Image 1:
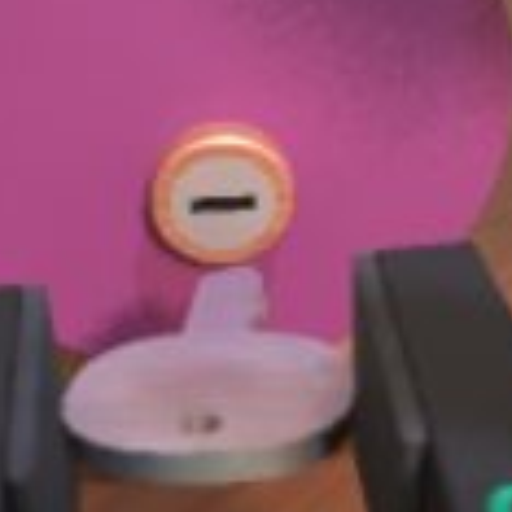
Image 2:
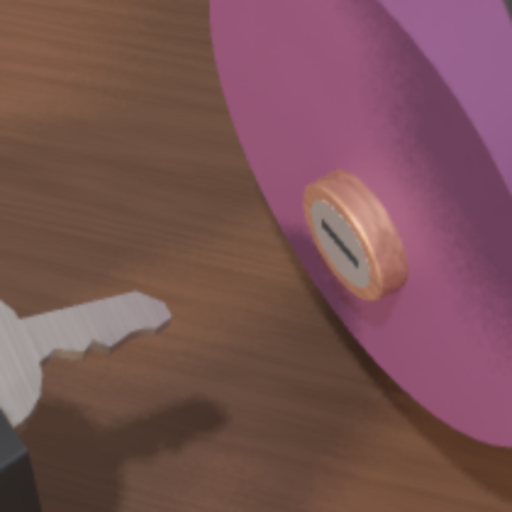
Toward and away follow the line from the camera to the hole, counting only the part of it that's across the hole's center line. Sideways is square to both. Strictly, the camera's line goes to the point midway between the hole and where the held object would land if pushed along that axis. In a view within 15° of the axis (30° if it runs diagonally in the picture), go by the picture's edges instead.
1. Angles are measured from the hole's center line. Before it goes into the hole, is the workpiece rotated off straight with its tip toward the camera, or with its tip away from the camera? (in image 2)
It's rotated with its tip away from the camera.
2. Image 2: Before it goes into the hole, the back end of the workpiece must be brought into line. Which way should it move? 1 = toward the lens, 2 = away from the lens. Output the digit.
2
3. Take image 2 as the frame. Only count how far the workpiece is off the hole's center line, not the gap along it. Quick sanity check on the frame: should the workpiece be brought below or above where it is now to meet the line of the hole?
Below
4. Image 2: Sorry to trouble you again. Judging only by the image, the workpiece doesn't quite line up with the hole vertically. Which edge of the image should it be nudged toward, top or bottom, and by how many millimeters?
Bottom, 3.5 mm
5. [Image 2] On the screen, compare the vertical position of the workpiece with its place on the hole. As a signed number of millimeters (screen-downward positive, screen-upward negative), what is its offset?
-3.5 mm
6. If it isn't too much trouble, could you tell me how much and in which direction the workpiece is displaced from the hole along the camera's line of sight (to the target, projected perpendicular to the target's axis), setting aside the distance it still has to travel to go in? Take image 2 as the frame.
7.4 mm toward the camera
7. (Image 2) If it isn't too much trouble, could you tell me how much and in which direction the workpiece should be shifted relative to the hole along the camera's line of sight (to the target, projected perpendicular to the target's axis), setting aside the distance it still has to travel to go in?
7.4 mm away from the camera
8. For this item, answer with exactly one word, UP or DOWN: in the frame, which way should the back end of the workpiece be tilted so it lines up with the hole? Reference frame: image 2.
DOWN
